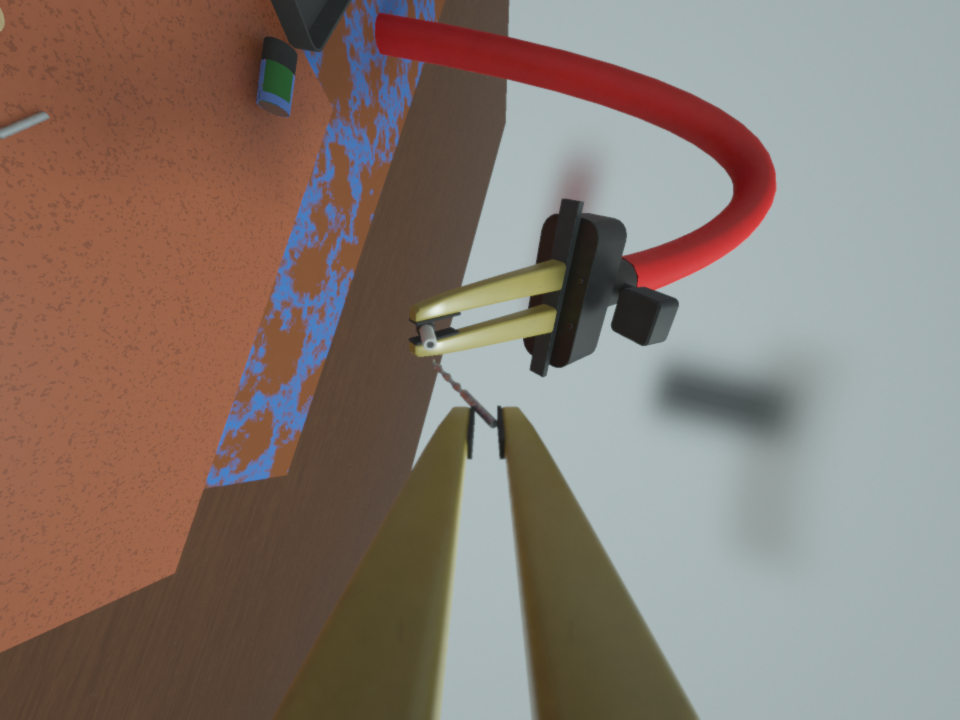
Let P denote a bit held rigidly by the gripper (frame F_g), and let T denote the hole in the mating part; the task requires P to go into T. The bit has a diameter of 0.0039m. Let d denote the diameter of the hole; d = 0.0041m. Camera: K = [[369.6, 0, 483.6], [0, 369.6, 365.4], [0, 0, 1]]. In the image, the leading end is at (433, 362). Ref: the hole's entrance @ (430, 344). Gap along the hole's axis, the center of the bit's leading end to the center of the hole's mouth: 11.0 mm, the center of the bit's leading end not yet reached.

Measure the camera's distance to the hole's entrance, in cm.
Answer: 19.3 cm
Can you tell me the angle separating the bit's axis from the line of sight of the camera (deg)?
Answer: 35
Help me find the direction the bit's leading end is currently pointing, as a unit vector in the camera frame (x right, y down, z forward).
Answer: [-0.51, -0.42, 0.75]
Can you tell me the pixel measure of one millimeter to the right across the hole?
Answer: 2.0
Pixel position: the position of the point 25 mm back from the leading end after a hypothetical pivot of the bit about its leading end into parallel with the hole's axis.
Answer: (441, 393)
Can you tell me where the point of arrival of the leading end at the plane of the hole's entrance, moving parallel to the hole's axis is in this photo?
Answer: (430, 350)
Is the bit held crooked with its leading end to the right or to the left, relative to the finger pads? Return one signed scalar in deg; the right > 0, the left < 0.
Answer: -31
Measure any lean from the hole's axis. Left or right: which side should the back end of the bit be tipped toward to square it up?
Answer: Left
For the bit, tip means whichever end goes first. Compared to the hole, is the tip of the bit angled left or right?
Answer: Left.
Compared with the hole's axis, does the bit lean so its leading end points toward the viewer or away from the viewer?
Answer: Away
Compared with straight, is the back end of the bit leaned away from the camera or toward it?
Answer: Toward the camera
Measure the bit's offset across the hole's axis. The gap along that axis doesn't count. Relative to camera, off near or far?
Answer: Far
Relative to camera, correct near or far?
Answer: Near
